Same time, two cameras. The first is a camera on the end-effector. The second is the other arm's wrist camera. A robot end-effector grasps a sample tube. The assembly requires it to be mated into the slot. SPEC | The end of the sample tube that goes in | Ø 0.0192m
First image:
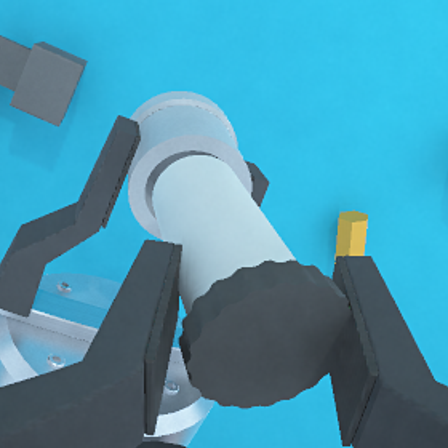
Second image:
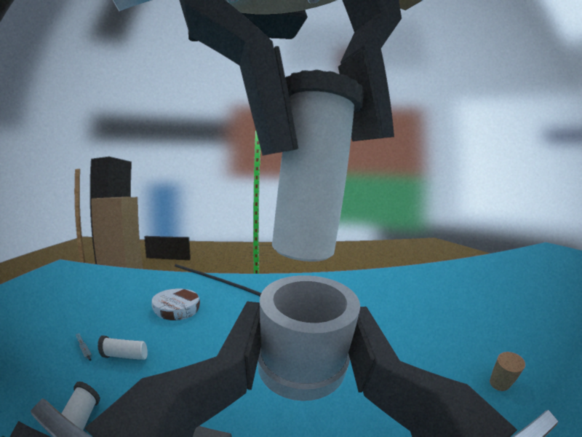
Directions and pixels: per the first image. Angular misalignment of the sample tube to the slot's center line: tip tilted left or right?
Left
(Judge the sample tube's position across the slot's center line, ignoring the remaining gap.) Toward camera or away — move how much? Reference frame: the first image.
7 mm away from the camera.
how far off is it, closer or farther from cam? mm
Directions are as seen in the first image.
closer, 7 mm
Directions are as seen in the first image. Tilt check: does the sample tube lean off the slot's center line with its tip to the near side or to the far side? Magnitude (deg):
0.2° to the far side
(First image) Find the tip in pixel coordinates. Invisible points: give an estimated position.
(195, 193)
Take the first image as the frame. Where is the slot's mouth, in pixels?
(190, 192)
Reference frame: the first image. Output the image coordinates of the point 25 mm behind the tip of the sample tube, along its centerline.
(225, 255)
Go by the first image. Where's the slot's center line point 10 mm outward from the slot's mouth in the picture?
(196, 212)
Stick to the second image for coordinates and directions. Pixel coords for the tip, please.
(302, 250)
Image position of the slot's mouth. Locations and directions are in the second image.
(310, 299)
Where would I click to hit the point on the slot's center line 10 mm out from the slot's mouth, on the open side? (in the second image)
(313, 270)
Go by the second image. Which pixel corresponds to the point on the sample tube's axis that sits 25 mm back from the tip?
(313, 168)
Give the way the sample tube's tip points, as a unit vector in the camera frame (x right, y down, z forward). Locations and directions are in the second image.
[-0.12, 0.97, 0.20]
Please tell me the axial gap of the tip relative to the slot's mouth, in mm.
14
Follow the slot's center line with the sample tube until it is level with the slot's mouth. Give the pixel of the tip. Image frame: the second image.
(299, 288)
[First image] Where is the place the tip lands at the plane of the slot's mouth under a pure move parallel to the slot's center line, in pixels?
(188, 167)
